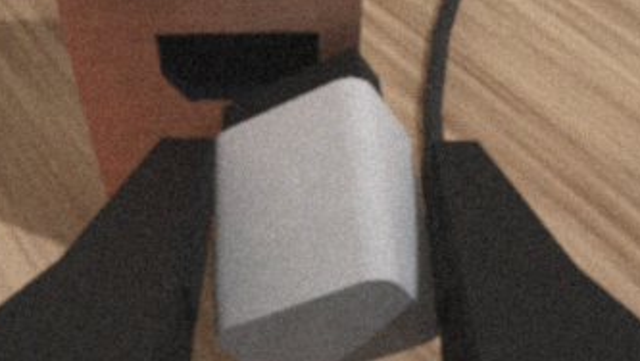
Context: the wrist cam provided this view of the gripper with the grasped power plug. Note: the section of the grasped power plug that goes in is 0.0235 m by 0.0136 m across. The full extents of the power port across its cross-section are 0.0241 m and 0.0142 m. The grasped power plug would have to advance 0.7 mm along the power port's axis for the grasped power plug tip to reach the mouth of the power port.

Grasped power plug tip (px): (308, 102)
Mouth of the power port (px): (239, 67)
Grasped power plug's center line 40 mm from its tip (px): (328, 327)
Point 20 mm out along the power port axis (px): (232, 169)
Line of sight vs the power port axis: 43 degrees
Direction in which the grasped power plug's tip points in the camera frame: [-0.06, -0.70, 0.71]
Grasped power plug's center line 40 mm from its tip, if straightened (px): (312, 328)
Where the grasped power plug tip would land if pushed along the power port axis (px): (308, 99)
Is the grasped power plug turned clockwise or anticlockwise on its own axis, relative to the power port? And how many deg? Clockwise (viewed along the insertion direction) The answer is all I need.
Anticlockwise, 30 degrees
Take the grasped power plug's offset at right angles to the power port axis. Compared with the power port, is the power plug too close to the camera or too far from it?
Too far
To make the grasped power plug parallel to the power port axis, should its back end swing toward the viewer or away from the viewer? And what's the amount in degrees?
0 degrees
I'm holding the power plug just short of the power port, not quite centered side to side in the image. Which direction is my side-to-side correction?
Leftward.
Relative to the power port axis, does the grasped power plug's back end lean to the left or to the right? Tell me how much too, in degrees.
Right, 3 degrees
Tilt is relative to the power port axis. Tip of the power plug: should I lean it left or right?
Right.
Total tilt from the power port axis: 3 degrees
